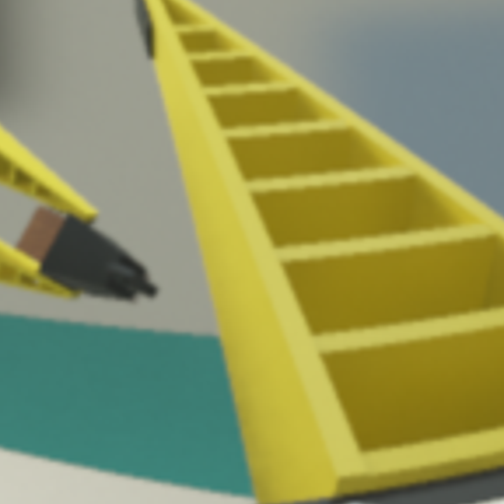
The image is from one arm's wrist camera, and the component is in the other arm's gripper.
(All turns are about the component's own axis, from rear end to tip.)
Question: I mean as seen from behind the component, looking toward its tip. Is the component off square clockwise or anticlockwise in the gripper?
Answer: anticlockwise

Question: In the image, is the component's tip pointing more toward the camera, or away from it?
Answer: toward
